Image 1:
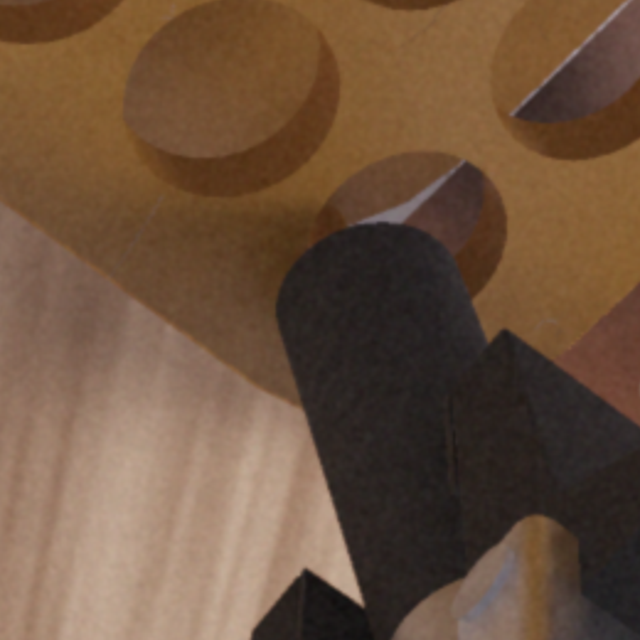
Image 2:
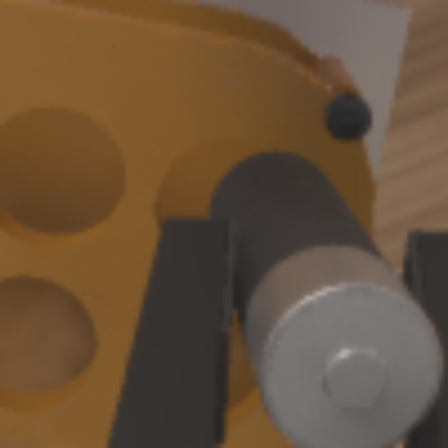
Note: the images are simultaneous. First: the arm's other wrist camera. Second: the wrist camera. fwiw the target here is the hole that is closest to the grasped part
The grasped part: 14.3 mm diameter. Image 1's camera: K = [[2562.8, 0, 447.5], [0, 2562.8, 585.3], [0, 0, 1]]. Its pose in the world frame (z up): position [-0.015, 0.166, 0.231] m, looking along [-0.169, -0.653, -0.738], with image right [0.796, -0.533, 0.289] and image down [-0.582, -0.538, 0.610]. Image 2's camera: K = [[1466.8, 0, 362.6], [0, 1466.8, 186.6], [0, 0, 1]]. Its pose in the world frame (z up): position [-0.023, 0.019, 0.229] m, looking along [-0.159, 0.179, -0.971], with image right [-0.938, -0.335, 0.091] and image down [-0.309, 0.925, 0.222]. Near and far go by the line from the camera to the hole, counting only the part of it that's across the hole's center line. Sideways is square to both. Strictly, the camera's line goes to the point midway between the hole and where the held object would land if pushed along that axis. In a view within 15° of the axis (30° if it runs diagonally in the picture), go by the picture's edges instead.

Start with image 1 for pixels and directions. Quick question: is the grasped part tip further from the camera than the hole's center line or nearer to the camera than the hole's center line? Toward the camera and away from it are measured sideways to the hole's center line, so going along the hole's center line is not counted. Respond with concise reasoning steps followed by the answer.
Image 1: leading end at [368, 297], hole at [408, 243]
Image 2: leading end at [273, 214], hole at [227, 209]
Let g be the gap along the axis, d the offset away from image 1's camera, and s the offset to the right in image 1
s ≈ -4.5 mm
In image 1 it looks 2.1 mm out along the axis: 0.58 g + 0.82 d + 0.02 s = 2.1
In image 2 it looks 0.6 mm out along the axis: 0.24 g - 0.84 d - 0.49 s = 0.6
Solving: g = 0.8 mm, d = 2.1 mm
=> Further
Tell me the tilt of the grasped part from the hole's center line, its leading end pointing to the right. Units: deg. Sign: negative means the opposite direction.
5
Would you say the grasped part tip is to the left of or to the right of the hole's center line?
Left
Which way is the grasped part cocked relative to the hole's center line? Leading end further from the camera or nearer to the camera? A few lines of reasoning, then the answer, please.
Leading end at [368, 297]
20 mm back along its center line: [427, 466]
If it were straight, that would be at [444, 449]
The difference has a component of 8.6 px further from the camera
At about 11.03 px/mm, that's 8.6 / 11.03 = 0.8 mm
Its rear end leans asin(0.8 / 20) = 2° that way, so its leading end points nearer to the camera
=> Nearer
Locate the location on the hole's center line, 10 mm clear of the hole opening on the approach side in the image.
[446, 314]
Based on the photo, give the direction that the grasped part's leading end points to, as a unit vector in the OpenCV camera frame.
[-0.23, -0.67, 0.71]
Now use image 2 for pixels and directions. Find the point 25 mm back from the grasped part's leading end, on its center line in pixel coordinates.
[306, 280]
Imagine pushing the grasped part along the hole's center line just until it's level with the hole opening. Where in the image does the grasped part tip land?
[273, 212]
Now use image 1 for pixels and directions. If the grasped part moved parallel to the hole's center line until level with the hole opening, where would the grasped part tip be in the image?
[365, 292]
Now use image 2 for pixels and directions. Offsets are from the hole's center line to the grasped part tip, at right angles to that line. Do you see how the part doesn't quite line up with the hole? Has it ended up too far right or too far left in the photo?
It's ended up too far right.
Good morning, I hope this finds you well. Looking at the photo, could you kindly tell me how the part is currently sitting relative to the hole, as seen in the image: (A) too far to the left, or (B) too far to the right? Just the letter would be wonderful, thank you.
B
